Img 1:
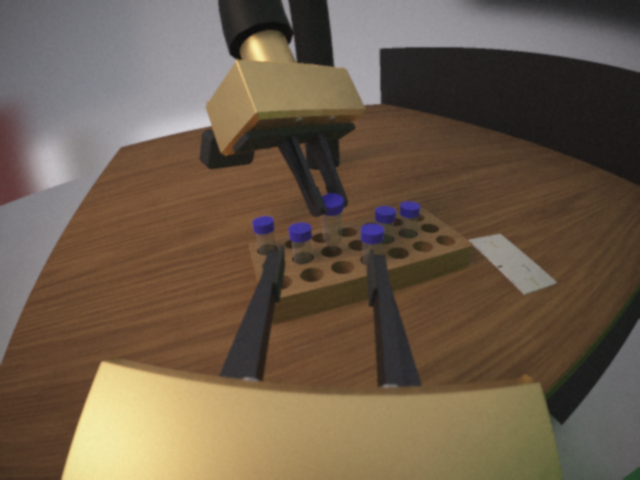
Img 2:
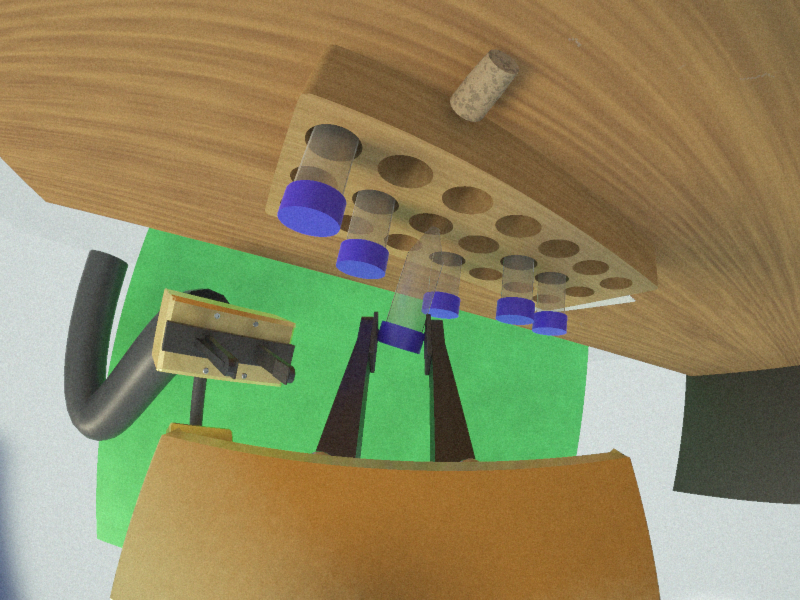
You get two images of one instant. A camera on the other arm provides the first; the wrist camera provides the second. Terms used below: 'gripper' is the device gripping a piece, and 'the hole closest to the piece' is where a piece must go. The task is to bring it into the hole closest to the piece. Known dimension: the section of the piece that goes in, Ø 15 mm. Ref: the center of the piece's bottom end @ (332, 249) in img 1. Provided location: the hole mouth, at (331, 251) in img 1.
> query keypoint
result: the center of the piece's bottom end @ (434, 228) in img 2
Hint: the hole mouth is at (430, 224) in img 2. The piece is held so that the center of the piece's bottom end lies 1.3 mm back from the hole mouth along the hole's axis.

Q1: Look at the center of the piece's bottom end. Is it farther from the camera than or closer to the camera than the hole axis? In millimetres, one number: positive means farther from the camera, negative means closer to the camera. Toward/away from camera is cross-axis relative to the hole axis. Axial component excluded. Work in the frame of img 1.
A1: 1.3

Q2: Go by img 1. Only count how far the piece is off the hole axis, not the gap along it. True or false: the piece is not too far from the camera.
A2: False

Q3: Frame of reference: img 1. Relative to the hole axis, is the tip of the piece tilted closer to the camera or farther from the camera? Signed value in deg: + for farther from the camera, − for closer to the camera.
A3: 12

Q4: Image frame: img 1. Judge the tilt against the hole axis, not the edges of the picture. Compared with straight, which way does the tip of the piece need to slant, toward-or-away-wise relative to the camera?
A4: Toward the camera

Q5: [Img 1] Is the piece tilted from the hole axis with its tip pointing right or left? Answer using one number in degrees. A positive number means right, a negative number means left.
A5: 0
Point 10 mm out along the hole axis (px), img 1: (331, 241)
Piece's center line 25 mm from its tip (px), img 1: (332, 226)
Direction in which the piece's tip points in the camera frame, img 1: [0.05, 0.74, 0.67]
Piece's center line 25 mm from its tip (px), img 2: (417, 285)
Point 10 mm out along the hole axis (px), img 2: (427, 246)
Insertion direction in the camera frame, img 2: [0.17, -0.96, 0.24]
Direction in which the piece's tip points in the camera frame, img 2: [0.30, -0.95, 0.09]
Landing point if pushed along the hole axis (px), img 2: (435, 225)
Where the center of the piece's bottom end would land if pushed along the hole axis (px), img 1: (332, 250)
